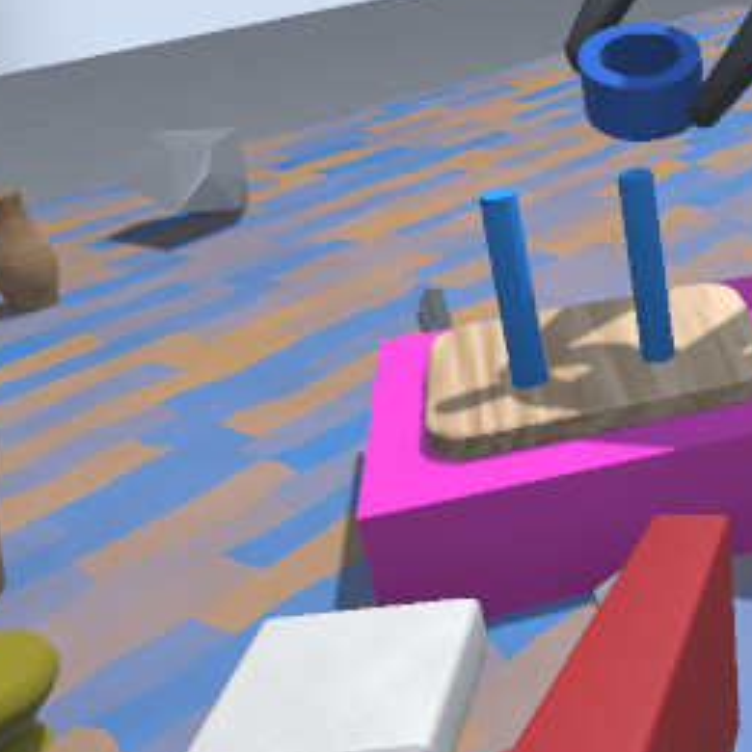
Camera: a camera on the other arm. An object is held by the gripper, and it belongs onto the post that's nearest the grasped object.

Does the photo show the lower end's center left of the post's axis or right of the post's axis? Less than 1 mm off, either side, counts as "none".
Right

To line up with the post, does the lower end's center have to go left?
Yes

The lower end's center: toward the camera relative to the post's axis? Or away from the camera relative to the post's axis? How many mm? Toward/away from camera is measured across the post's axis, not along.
Hard to tell from this view: somewhere between 6.0 mm away and 16.0 mm away. I'd look again from closer, or from another side.

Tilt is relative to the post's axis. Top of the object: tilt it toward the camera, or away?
Away

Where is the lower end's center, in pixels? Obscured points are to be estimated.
(645, 107)

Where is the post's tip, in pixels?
(634, 173)

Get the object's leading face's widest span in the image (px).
119 px

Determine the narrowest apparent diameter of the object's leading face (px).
67 px

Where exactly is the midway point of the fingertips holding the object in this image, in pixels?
(634, 92)

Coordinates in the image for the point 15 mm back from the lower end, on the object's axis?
(640, 54)

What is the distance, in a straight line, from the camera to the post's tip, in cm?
28.4 cm

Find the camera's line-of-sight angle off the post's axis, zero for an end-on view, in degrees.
73°

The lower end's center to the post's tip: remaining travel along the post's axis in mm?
13.6 mm

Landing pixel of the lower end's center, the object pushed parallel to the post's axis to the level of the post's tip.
(652, 160)

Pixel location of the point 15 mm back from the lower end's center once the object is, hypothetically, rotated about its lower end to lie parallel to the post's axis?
(637, 45)

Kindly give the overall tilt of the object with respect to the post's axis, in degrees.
21°
